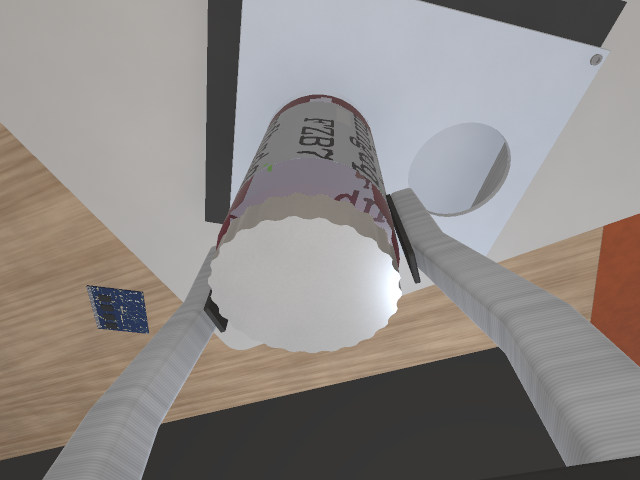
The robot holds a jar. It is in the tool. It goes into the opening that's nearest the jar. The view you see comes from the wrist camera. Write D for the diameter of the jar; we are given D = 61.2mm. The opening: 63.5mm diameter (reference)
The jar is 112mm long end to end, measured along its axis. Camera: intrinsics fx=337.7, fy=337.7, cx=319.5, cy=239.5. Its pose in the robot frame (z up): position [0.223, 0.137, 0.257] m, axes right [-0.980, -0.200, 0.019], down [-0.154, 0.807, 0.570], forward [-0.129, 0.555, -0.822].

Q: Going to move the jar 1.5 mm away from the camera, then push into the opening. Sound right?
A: No. Tilt the jar's back end 3.4° right and 2.4° toward the camera, pivoting on its leading end. Then make that move, and guide it straight in.
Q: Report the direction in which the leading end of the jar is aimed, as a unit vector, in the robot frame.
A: [-0.05, -0.06, -1.00]
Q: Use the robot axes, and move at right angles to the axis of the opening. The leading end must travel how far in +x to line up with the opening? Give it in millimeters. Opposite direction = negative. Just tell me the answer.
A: -0.3
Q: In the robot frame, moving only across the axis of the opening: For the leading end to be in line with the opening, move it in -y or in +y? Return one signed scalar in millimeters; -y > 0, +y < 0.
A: -1.5
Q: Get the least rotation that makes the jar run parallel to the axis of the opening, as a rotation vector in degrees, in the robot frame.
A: [3, -3, 0]
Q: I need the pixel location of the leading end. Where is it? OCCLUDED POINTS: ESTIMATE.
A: (319, 150)
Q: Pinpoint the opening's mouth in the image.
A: (318, 146)
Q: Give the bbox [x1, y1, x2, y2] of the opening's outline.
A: [265, 89, 371, 194]
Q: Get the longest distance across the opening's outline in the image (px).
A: 106 px
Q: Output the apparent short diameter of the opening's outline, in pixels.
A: 104 px
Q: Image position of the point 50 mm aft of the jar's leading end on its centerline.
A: (314, 194)
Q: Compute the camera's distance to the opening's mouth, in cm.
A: 20.9 cm
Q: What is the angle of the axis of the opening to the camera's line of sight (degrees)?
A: 19.3°
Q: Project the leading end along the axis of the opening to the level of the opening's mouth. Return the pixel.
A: (318, 144)
